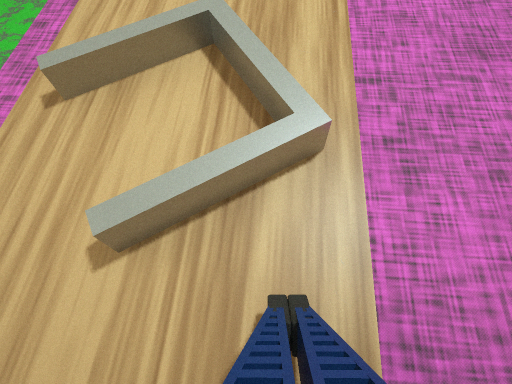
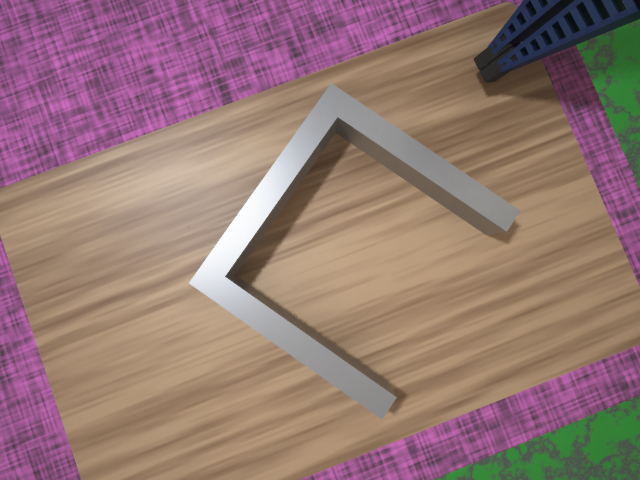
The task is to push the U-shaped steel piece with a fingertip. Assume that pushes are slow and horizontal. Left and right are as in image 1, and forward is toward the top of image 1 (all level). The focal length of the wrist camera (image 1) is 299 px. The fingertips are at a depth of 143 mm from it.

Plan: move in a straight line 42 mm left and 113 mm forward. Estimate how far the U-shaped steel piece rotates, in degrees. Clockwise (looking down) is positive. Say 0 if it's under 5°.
0

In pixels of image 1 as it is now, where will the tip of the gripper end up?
(214, 126)

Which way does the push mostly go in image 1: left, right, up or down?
up

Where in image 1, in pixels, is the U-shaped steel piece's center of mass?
(201, 91)

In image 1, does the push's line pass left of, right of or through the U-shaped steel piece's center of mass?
Through it
